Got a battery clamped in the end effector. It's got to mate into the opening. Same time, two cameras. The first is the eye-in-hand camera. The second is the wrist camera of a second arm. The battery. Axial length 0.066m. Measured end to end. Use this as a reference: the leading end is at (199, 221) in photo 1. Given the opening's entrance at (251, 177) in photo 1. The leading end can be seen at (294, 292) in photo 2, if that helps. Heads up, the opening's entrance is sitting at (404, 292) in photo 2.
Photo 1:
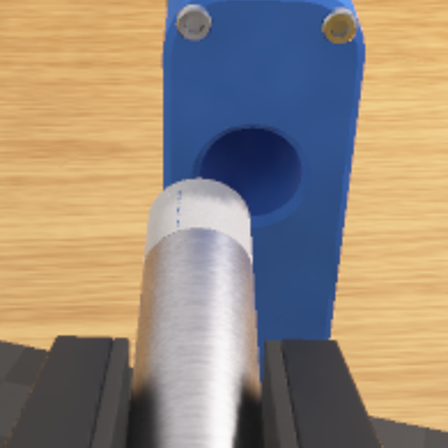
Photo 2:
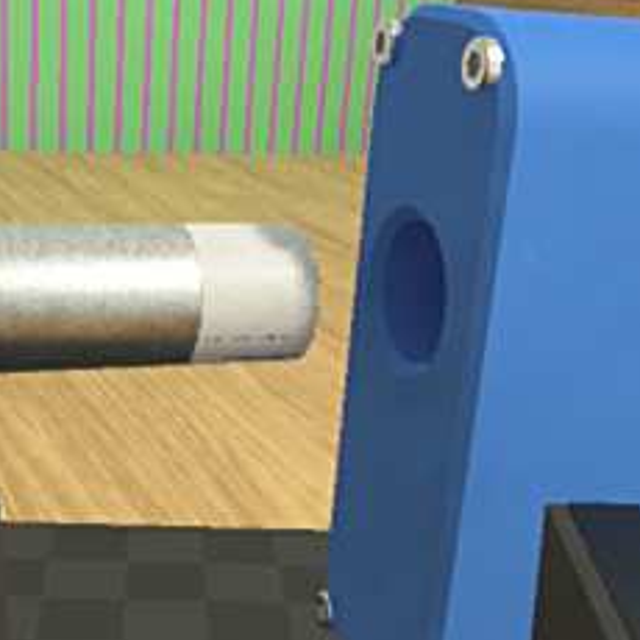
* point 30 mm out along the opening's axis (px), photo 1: (257, 271)
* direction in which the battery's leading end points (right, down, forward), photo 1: [-0.01, -0.59, 0.81]
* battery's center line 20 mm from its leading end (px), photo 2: (149, 295)
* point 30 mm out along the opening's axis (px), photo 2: (183, 297)
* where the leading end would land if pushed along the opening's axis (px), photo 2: (371, 290)
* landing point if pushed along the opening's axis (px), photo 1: (199, 188)

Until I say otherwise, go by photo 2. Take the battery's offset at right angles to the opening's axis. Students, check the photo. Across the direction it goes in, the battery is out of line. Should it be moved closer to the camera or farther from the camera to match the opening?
Closer

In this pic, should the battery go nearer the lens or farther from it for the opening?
Nearer

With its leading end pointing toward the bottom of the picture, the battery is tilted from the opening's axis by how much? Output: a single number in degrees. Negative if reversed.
0
